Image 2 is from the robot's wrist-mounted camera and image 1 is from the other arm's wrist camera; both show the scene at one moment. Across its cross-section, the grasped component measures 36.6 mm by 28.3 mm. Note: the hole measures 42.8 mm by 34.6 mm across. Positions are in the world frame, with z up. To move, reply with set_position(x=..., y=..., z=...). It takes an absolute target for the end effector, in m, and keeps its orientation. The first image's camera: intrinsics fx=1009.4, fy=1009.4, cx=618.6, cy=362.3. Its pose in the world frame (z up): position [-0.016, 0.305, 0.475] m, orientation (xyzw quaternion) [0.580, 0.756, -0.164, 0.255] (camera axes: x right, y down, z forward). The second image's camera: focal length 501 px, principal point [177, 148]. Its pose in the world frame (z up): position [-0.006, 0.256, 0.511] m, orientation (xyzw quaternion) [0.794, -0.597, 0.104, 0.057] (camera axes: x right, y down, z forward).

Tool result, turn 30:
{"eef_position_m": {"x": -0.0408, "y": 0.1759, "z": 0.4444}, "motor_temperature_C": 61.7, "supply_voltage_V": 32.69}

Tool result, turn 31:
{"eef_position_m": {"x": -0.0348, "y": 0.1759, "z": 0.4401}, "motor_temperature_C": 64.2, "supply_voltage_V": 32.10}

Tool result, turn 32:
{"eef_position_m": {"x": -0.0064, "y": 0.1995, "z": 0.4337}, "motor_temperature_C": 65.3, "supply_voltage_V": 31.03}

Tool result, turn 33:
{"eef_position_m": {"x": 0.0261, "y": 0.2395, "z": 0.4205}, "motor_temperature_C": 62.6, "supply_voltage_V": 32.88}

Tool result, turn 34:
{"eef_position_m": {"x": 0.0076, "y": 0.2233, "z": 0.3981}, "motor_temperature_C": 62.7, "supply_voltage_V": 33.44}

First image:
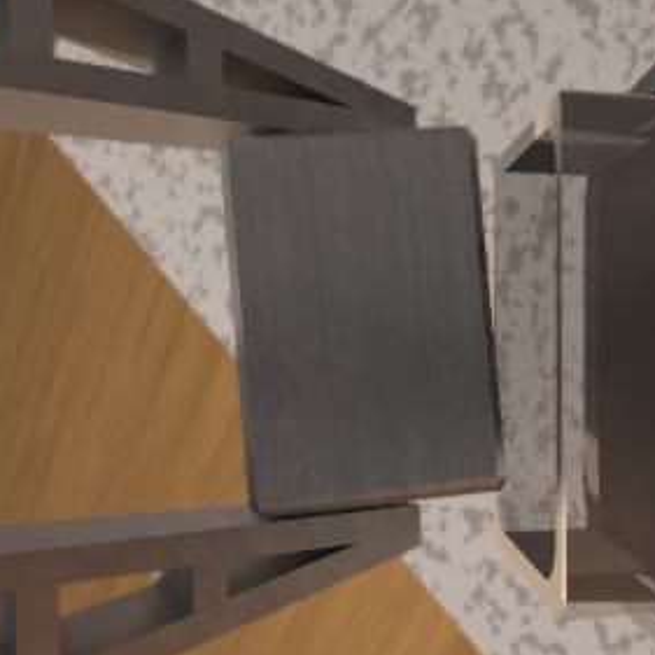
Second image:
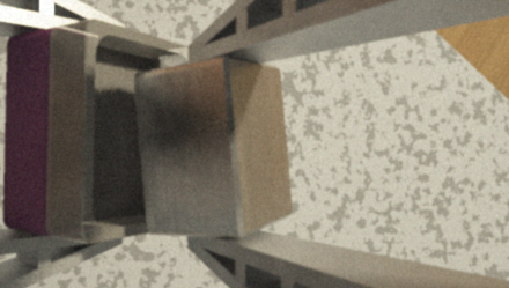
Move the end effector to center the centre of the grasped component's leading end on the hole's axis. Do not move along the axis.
set_position(x=0.0101, y=0.2286, z=0.4019)

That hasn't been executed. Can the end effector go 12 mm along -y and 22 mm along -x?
set_position(x=-0.0144, y=0.2113, z=0.3981)

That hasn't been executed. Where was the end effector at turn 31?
{"x": -0.0348, "y": 0.1759, "z": 0.4401}
